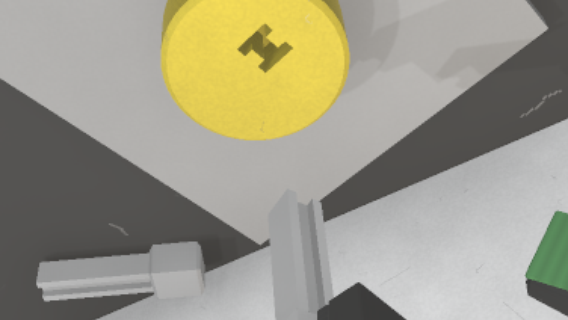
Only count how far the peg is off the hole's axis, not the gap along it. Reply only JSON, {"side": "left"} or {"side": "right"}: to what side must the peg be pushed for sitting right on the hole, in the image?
{"side": "left"}

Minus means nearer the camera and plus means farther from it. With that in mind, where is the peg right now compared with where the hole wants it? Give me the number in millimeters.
+19.2 mm

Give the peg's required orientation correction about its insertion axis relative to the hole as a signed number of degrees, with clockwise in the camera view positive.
15°

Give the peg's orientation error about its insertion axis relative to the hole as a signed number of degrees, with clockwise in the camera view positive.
-15°
